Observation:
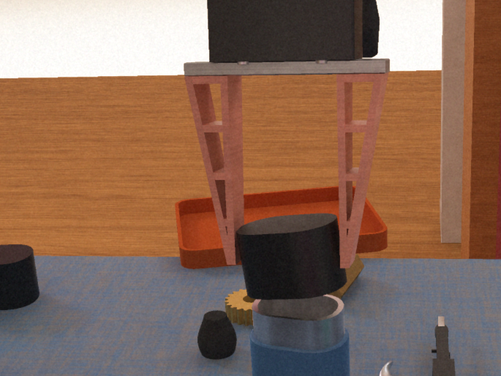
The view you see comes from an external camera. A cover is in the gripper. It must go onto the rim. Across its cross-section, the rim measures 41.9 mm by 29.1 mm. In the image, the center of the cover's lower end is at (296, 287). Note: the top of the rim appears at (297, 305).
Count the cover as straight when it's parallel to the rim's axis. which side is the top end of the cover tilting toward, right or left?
left
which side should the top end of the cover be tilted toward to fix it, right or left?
right
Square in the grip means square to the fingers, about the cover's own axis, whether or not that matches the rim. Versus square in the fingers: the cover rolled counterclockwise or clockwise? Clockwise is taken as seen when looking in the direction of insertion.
Clockwise
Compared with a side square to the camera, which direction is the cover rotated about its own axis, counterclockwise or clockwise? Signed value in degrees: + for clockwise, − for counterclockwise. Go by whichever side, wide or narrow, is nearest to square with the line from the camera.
27
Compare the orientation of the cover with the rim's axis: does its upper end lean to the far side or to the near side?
Far side
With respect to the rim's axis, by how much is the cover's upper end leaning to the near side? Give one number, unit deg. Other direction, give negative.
-8
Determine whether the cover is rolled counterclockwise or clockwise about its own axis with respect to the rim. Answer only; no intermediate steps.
Clockwise
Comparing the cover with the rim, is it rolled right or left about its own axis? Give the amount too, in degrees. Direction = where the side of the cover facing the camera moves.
5° left
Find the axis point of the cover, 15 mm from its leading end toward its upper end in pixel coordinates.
(291, 255)
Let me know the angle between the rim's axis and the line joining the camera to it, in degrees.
65
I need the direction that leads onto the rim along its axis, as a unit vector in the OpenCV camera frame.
[0.04, 0.94, 0.35]
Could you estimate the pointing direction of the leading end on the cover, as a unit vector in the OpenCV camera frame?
[0.16, 0.96, 0.21]
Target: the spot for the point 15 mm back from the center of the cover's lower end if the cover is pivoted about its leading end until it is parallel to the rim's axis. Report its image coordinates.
(295, 256)
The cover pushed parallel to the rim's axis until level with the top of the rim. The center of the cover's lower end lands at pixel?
(297, 305)
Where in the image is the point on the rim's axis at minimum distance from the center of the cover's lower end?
(297, 287)
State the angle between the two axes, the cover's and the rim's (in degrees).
10
